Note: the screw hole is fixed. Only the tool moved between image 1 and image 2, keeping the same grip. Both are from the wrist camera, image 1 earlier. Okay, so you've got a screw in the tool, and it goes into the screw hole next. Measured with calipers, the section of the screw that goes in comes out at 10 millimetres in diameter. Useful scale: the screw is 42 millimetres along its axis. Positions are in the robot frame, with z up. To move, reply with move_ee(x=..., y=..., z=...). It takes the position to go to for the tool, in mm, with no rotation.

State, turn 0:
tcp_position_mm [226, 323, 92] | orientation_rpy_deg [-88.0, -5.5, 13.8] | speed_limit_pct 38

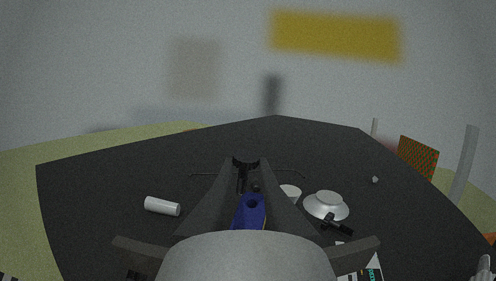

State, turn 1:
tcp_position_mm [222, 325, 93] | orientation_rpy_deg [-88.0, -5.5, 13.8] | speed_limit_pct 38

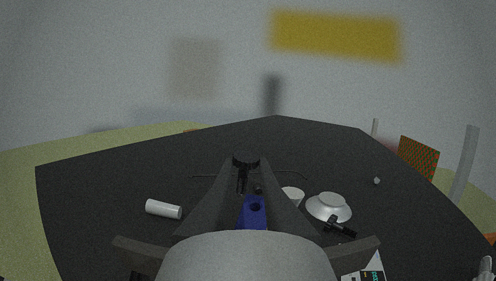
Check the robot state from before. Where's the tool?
[222, 325, 93]

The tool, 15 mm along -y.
move_ee(x=222, y=310, z=93)

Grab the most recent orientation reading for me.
[-88.0, -5.5, 13.8]

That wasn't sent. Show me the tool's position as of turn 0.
[226, 323, 92]
